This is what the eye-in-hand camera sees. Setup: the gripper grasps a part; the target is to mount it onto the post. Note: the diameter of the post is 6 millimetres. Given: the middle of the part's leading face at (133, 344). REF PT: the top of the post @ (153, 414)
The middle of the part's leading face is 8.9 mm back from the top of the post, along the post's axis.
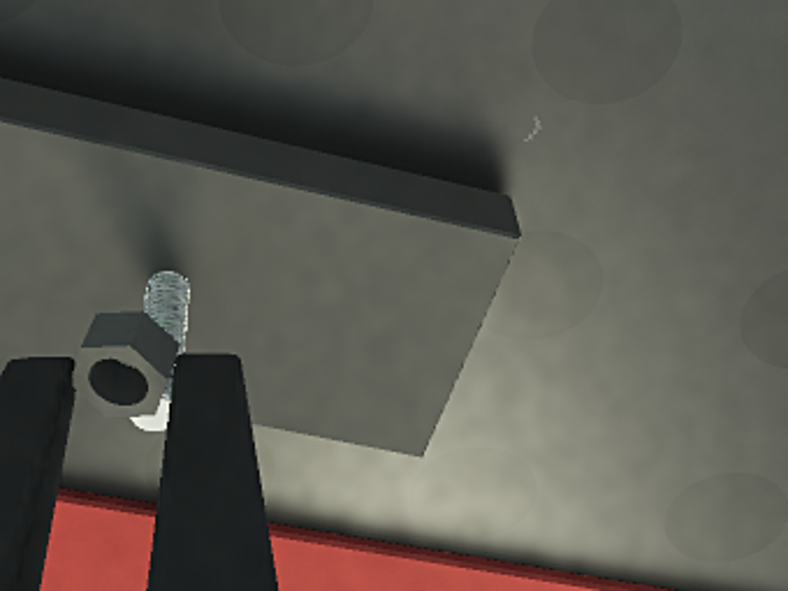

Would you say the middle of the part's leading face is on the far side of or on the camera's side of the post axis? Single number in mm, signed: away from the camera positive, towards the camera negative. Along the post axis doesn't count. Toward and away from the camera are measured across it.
-19.4
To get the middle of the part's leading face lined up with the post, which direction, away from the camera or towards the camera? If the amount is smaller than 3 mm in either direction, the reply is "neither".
away
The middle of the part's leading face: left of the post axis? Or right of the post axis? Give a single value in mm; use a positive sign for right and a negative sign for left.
-3.3
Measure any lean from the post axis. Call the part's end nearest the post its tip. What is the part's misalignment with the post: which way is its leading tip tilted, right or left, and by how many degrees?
Right, 11 degrees
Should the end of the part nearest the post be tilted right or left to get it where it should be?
left
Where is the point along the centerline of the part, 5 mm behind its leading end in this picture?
(118, 381)
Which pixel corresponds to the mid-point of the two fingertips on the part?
(126, 372)
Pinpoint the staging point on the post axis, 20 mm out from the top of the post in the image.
(136, 568)
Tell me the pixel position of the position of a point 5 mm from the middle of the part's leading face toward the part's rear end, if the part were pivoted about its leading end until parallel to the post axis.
(128, 381)
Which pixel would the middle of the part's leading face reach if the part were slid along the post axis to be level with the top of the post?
(141, 285)
